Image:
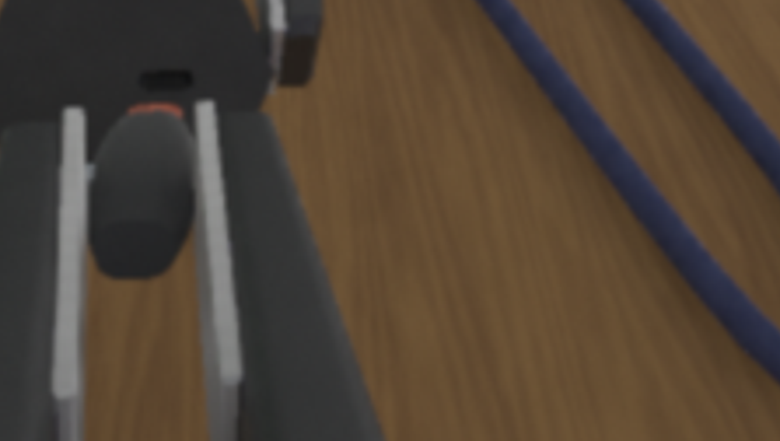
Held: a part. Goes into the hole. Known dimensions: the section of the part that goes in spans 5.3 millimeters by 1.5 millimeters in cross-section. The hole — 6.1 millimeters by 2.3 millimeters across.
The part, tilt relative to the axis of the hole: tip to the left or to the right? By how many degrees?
4° right
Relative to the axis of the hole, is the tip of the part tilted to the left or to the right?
right
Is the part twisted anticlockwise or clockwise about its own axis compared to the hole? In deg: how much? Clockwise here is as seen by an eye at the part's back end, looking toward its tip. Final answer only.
0°
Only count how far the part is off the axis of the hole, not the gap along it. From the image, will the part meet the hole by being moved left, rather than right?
No
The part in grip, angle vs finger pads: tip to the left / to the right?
right
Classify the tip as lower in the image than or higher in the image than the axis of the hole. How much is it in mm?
0.3 mm lower
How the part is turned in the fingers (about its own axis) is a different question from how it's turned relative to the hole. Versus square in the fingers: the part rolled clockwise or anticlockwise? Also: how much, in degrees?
0°
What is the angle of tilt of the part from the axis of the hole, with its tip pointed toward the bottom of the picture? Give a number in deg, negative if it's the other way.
0
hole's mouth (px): (166, 81)
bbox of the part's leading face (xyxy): [135, 105, 172, 116]
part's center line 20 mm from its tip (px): (145, 170)
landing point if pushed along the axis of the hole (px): (151, 84)
